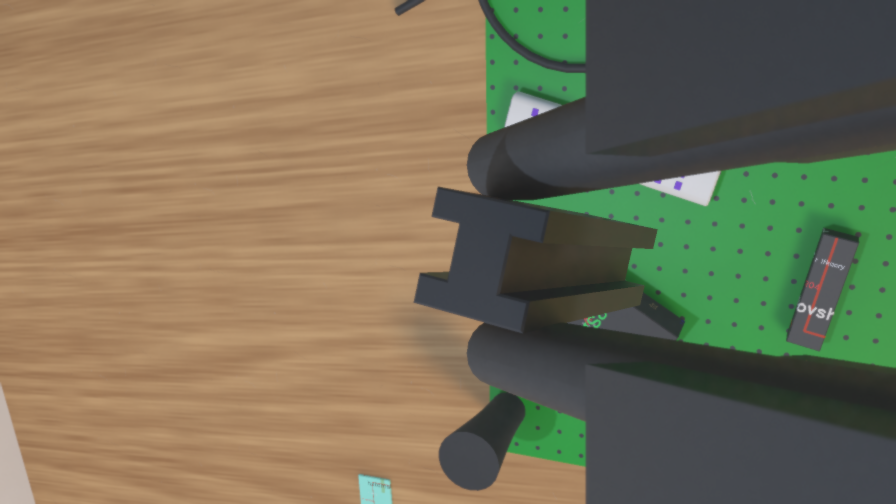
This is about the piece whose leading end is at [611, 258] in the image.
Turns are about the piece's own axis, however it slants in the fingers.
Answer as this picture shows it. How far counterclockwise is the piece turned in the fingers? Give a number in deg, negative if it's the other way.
-13
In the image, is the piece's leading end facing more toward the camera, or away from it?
Away
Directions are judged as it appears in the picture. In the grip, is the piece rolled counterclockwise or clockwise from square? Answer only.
Clockwise
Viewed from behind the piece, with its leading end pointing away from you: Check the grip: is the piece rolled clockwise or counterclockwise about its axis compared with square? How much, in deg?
13° clockwise
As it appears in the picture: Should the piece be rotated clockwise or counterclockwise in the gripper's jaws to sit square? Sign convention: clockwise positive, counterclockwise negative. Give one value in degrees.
-13
